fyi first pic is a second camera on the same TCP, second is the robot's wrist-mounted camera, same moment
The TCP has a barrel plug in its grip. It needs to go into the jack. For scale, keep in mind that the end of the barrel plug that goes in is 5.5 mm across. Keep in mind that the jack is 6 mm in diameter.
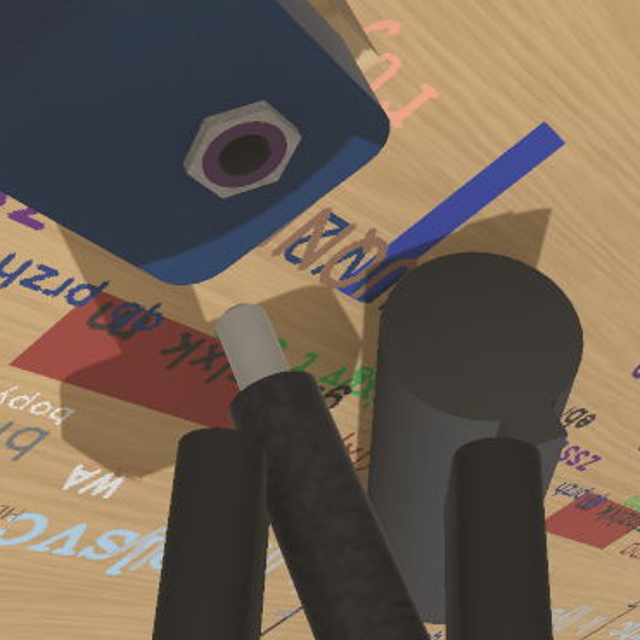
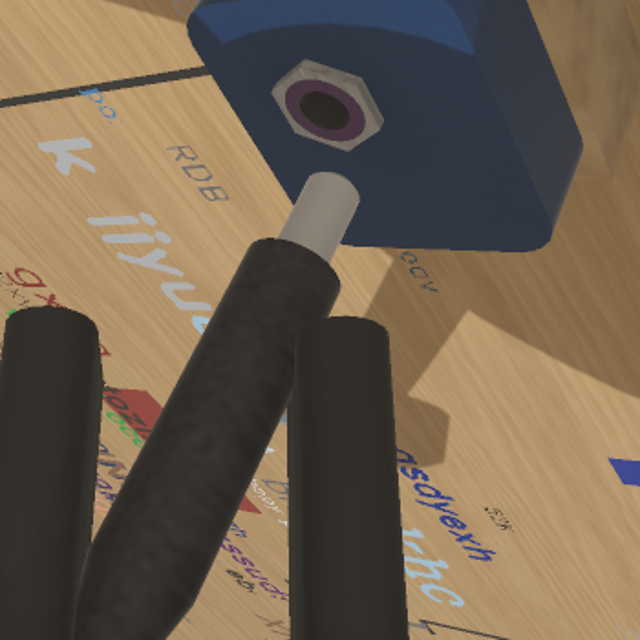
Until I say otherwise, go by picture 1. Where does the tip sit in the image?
(238, 315)

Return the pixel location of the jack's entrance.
(244, 155)

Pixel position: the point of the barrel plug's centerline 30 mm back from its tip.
(342, 565)

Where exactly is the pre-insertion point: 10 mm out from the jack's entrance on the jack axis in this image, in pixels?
(276, 222)

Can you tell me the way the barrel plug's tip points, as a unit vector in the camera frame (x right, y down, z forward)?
[-0.37, -0.78, 0.50]

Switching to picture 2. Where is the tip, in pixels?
(336, 185)

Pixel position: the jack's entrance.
(324, 110)

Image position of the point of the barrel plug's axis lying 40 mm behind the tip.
(156, 546)

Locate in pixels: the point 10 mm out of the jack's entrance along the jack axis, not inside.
(289, 176)

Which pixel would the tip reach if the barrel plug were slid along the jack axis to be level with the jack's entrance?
(386, 84)

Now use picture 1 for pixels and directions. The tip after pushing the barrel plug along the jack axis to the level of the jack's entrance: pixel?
(197, 217)

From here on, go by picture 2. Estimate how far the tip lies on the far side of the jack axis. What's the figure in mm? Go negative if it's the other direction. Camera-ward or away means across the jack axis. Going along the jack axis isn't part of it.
-8.7

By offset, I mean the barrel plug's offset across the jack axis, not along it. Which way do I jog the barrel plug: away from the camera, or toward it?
away

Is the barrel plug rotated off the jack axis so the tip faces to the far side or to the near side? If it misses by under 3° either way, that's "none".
none
